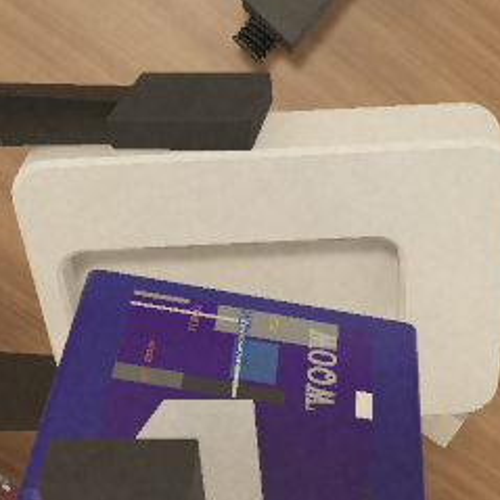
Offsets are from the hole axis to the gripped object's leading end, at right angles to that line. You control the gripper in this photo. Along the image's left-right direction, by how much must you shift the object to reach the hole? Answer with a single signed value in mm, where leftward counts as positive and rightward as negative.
+3 mm
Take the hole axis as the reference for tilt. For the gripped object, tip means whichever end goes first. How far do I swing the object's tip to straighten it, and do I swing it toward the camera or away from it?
9°, away from the camera
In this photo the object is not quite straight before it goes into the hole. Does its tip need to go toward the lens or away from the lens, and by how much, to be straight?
Away from the lens, 9°
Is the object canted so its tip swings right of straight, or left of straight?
Right
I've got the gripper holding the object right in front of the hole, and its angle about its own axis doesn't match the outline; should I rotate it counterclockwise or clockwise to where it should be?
Rotate it 14° counterclockwise.
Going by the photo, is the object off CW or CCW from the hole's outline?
It's off 14° CW.
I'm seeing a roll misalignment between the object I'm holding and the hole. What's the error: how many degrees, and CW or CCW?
14° CW
